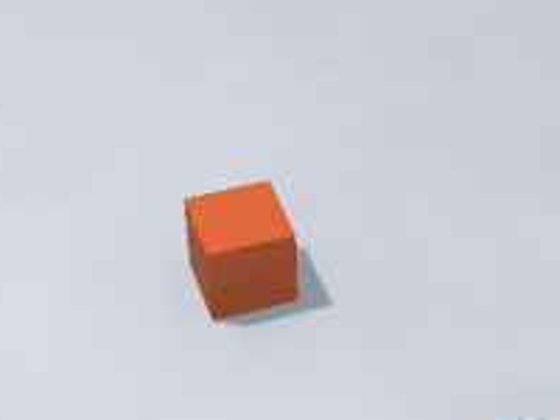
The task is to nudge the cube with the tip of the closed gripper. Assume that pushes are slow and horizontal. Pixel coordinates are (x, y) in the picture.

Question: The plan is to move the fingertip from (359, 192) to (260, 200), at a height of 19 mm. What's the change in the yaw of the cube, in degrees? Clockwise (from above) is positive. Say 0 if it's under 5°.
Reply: -23
